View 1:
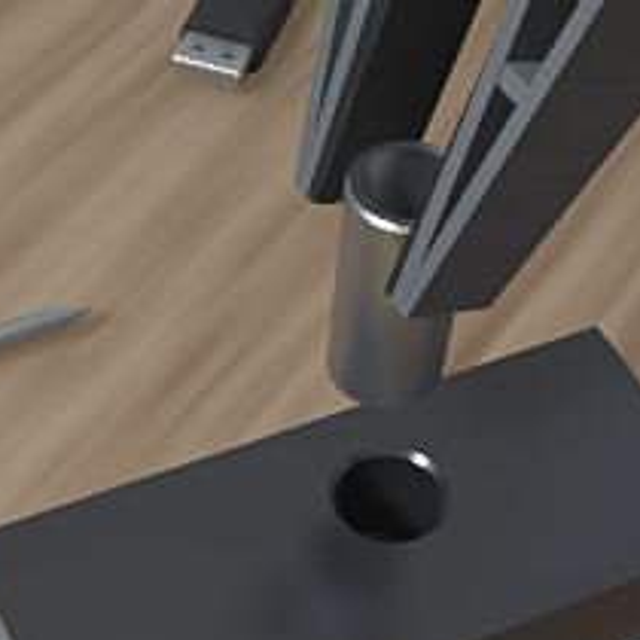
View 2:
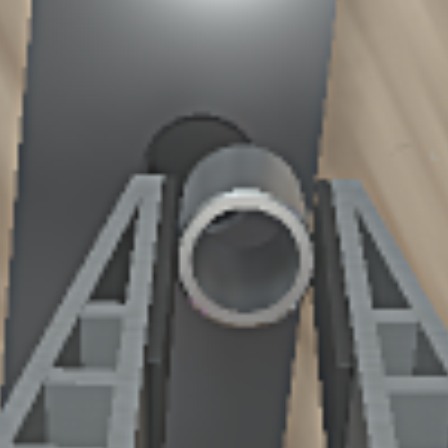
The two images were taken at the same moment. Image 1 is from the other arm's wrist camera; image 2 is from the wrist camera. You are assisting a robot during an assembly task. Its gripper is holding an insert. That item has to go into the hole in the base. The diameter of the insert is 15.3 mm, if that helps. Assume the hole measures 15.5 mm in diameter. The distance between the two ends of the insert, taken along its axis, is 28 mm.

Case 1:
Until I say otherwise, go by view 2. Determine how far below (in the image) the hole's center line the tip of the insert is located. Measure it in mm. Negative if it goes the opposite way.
-0.2

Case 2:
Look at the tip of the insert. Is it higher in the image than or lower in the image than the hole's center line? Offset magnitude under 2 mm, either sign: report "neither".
neither

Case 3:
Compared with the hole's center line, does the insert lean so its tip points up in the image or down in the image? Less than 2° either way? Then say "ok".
ok
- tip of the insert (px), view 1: (384, 363)
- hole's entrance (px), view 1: (390, 494)
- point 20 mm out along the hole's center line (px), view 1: (409, 395)
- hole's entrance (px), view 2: (201, 174)
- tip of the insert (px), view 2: (242, 204)
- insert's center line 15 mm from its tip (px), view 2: (243, 231)
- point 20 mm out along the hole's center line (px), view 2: (198, 204)
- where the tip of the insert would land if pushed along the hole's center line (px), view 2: (240, 173)
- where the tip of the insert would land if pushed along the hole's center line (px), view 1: (367, 467)
